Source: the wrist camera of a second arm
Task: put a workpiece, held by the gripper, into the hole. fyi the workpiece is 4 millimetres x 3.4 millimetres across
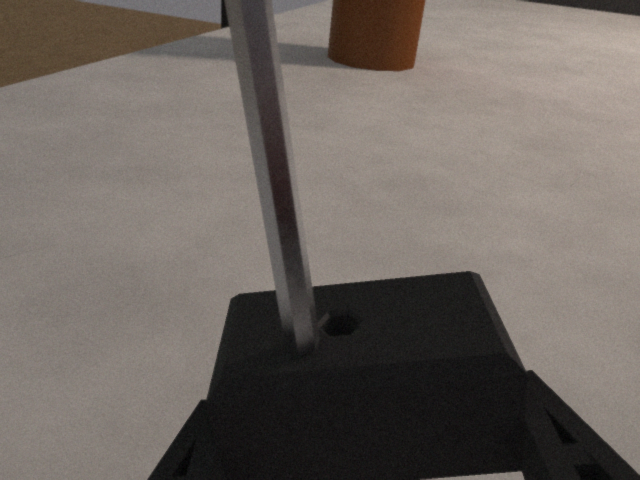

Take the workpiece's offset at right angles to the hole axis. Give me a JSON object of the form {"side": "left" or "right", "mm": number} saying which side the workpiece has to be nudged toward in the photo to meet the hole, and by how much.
{"side": "right", "mm": 4.5}
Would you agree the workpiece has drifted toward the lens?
Yes
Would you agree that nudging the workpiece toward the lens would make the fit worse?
Yes
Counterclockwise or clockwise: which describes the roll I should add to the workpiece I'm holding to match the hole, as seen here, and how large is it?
Clockwise, 17°.
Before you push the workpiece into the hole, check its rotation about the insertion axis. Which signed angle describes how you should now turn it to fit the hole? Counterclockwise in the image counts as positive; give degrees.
-17°
